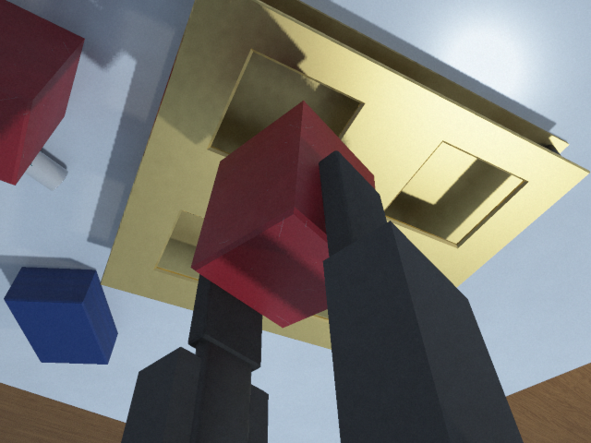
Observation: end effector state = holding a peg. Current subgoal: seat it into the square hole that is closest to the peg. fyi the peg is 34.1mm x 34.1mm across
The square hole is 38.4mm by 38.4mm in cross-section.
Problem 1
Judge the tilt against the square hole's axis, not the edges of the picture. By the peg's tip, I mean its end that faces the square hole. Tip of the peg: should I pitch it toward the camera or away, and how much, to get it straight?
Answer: Away, 3°

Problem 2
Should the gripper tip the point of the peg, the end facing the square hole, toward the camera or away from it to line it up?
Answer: Away from it

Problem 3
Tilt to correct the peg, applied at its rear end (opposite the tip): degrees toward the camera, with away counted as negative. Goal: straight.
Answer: 3°

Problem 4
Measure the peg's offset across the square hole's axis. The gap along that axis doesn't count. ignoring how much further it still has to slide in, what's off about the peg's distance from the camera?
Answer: it's too far

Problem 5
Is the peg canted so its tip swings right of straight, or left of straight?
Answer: Right

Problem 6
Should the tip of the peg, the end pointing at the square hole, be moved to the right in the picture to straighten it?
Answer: No

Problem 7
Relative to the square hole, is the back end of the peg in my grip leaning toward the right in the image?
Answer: No

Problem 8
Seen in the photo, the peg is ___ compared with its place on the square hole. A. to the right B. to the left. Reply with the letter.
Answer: A

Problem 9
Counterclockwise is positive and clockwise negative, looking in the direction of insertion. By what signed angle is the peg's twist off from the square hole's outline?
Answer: -23°

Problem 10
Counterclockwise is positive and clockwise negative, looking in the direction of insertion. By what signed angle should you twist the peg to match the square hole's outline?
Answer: +23°

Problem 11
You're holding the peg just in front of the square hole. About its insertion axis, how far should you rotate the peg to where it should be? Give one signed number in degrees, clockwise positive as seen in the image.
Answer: -23°
